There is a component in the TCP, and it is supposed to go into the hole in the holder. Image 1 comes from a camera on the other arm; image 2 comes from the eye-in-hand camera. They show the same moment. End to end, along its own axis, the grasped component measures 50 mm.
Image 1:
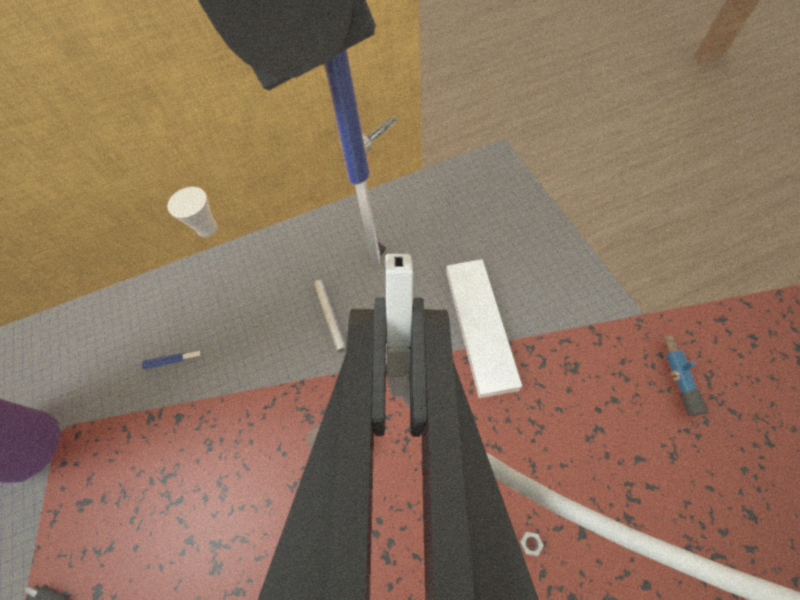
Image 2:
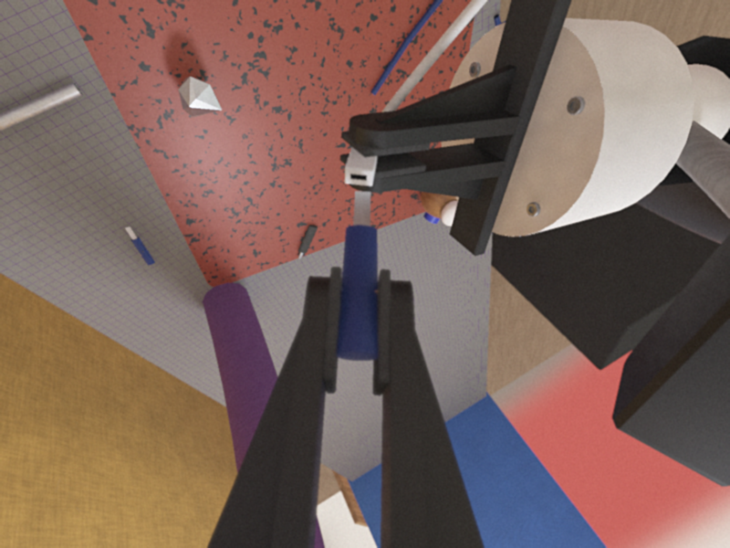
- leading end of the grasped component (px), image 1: [375, 259]
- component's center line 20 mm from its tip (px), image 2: [361, 244]
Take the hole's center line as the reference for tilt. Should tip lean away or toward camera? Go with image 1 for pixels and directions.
toward
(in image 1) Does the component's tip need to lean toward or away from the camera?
It needs to lean toward the camera.
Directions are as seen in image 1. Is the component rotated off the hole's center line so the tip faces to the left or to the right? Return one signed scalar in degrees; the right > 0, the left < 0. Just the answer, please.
8.5
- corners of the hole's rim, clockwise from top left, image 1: [394, 256], [402, 256], [403, 266], [394, 267]
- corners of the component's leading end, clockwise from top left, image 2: [355, 191], [370, 191], [370, 195], [355, 195]
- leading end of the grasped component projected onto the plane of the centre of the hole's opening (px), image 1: [375, 265]
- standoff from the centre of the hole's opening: 1.2 mm
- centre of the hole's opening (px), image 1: [398, 261]
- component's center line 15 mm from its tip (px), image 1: [358, 174]
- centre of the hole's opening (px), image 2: [358, 177]
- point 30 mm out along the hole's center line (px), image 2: [342, 240]
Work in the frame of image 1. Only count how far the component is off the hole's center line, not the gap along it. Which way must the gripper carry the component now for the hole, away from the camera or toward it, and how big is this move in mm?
Away from the camera, 1.5 mm.
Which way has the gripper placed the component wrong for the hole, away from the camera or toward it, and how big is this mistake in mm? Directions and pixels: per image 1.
Toward the camera, 1.5 mm.
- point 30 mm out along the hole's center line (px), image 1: [399, 68]
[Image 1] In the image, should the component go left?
No
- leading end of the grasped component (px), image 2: [362, 193]
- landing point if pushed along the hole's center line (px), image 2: [363, 191]
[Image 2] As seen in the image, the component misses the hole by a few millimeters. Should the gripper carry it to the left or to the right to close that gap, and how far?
To the left, 2.1 mm
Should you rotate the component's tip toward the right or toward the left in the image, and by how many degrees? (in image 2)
Toward the right, 6.2°
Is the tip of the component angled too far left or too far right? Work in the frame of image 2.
Too far left
